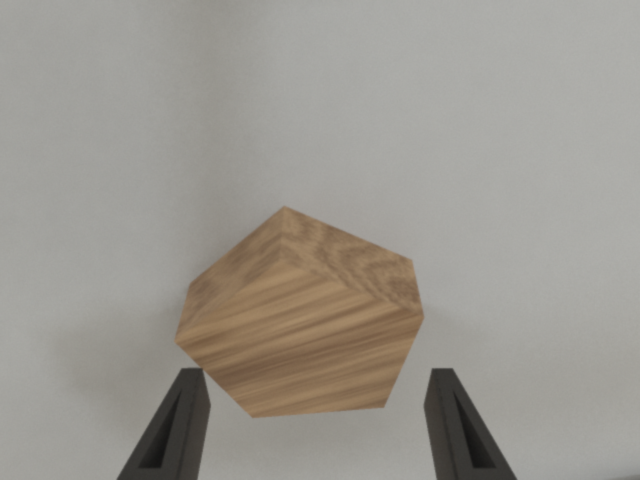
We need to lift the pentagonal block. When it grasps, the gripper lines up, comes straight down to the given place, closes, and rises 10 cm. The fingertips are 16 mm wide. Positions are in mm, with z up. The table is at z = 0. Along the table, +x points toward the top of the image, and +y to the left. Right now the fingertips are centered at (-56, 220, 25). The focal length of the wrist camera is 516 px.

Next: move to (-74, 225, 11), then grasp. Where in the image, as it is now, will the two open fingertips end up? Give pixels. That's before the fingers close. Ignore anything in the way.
(204, 383) and (390, 384)

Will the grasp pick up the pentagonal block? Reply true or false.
true
